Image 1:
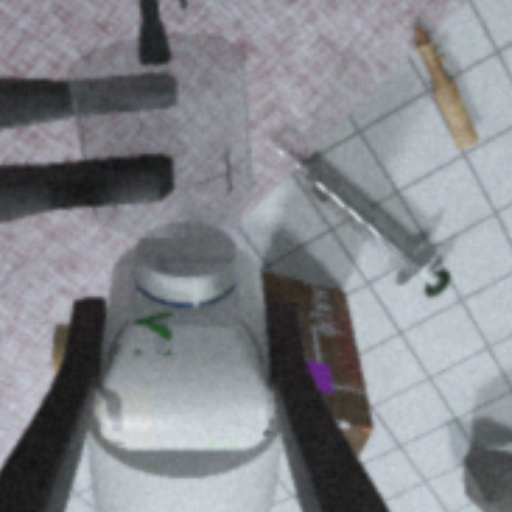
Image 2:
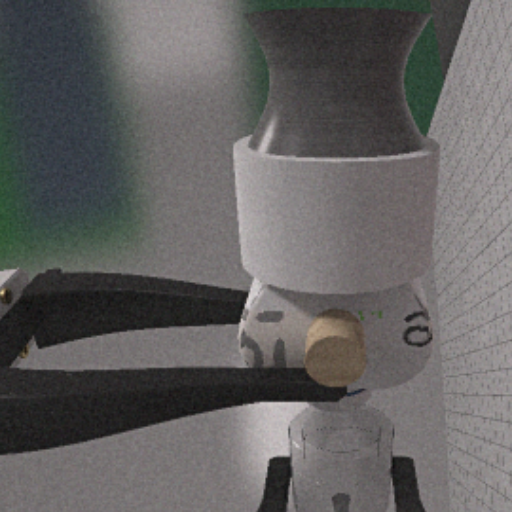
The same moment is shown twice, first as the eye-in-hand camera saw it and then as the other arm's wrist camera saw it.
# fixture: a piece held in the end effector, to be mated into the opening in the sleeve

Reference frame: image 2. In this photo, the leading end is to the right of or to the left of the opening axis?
Left

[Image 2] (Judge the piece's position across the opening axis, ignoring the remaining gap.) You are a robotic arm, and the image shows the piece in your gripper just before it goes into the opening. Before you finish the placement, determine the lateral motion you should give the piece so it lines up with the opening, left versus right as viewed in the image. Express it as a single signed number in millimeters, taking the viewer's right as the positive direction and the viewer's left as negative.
+1 mm

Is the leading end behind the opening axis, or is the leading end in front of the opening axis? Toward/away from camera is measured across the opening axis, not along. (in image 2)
Behind

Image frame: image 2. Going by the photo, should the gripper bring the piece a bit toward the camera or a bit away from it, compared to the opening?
A bit toward the camera, 1 mm.

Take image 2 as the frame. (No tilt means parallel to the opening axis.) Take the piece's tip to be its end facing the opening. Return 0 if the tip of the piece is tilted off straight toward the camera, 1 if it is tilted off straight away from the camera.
1
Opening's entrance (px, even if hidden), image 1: (172, 195)
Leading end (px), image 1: (186, 248)
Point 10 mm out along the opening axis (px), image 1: (178, 245)
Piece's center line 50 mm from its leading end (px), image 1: (184, 448)
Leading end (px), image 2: (336, 390)
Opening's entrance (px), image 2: (341, 427)
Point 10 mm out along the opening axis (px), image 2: (341, 393)
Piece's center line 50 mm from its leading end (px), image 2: (336, 193)
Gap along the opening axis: 10 mm
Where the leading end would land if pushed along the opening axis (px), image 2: (336, 424)
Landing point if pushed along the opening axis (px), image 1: (180, 198)

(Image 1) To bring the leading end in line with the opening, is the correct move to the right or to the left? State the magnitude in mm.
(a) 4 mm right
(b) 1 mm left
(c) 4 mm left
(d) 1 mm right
b
